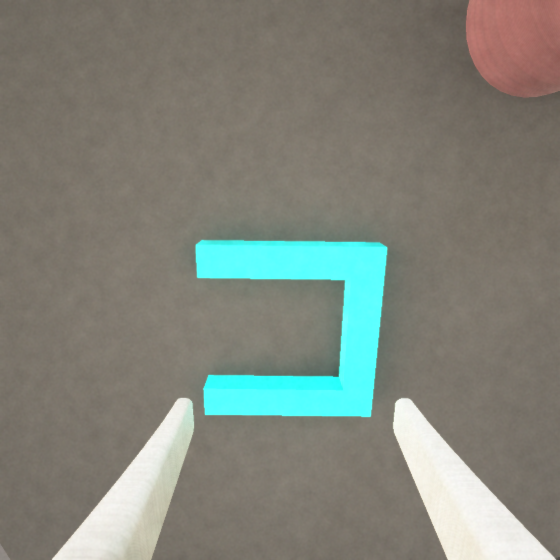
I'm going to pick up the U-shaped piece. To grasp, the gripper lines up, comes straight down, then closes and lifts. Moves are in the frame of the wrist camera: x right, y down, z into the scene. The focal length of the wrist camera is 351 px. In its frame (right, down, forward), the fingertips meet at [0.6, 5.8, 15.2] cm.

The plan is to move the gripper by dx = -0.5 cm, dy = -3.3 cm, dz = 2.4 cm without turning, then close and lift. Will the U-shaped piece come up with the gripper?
No
